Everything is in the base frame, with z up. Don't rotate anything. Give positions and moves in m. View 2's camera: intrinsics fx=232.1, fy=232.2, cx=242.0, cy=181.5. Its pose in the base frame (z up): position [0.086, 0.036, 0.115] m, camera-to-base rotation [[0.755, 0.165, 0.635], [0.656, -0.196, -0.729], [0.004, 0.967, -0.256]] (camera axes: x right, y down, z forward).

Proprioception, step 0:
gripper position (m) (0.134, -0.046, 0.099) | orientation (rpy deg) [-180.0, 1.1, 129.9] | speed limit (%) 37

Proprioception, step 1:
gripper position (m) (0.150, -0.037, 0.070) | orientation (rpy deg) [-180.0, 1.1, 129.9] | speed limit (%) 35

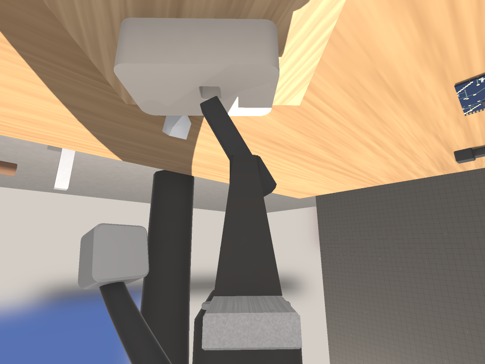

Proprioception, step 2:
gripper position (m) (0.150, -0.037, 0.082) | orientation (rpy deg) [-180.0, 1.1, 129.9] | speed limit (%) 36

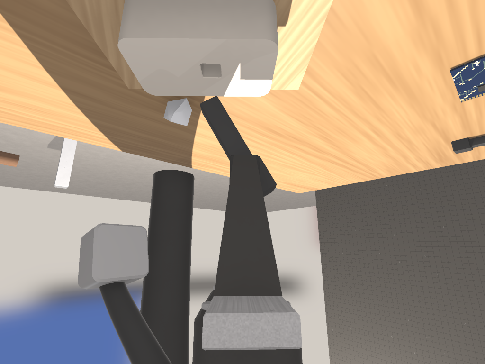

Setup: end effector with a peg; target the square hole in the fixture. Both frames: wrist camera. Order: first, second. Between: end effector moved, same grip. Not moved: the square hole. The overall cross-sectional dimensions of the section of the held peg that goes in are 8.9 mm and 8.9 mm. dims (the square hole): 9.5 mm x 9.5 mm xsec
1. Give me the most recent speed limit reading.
36%

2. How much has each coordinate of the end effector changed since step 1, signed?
(0.000, 0.000, 0.012)
